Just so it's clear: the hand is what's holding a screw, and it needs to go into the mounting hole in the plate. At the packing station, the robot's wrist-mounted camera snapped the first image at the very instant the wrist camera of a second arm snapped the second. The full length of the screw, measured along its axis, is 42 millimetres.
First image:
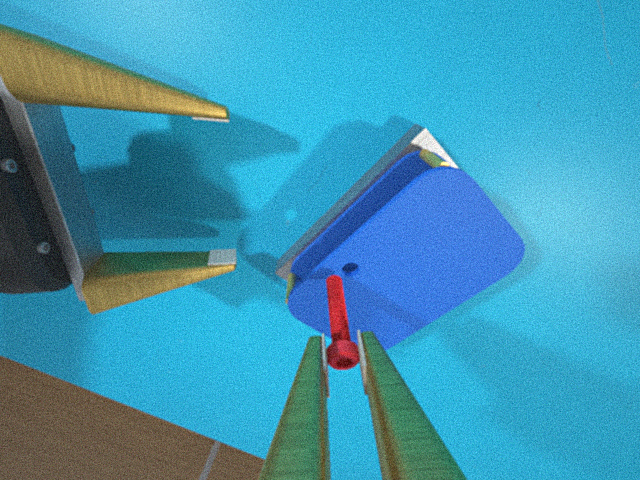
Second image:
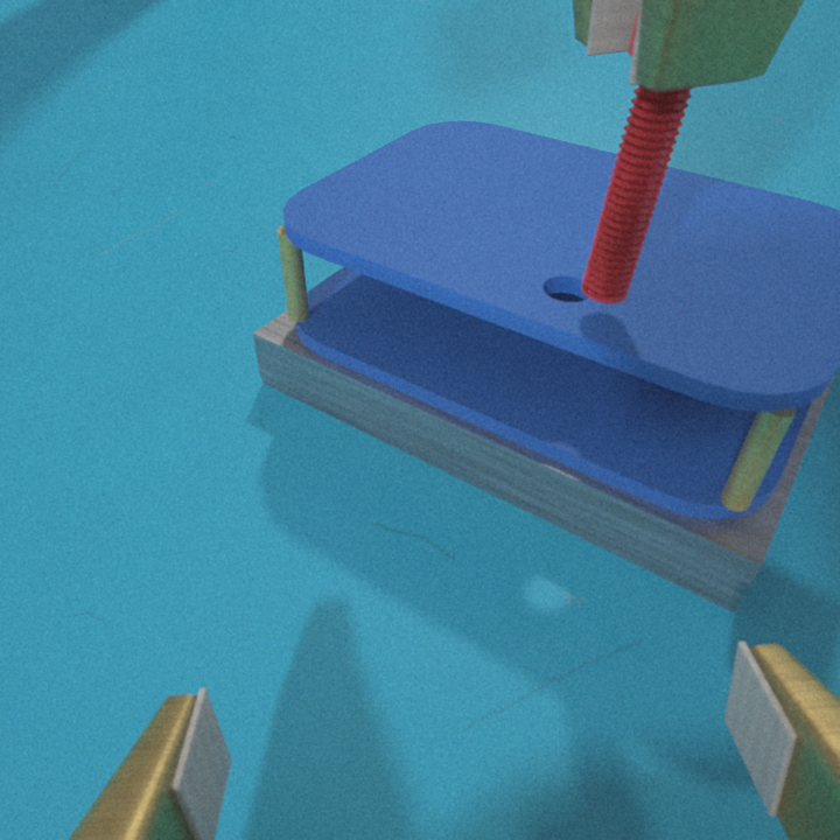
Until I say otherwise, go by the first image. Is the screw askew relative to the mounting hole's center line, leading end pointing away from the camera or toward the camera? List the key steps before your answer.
If it were straight, the screw would be seen about 41° from end-on
It's seen about 46° from end-on
Its rear end leans 46 - 41 = 5° away from the camera, so its leading end points toward the camera
Answer: Toward
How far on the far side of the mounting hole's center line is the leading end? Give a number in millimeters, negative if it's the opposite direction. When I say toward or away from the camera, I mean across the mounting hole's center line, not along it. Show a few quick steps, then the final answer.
The first image: leading end at [333, 280], mounting hole at [350, 269]
The second image: leading end at [603, 292], mounting hole at [567, 288]
Let g be the gap along the axis, d the offset away from the first image's camera, and s the offset to the right in the first image
s ≈ -9.2 mm
In the first image it looks 3.5 mm out along the axis: 0.64 g + 0.77 d + 0.04 s = 3.5
In the second image it looks 6.0 mm across the axis (right is positive): 0.85 d - 0.53 s = 6.0
Solving: g = 4.5 mm, d = 1.3 mm
Answer: 1.3
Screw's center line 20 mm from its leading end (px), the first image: [337, 313]
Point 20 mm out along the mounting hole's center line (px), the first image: [356, 298]
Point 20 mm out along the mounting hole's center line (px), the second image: [586, 184]
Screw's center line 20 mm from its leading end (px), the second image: [637, 178]
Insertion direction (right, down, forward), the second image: [-0.01, 0.74, 0.67]
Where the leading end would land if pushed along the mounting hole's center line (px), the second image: [598, 314]
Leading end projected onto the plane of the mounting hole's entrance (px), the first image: [333, 274]
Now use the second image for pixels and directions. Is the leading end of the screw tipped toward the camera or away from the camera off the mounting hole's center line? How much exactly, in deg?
3 degrees toward
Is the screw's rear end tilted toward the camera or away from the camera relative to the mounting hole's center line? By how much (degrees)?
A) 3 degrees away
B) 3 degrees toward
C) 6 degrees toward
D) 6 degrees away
A
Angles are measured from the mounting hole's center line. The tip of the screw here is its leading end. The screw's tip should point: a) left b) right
b
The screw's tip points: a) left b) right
a
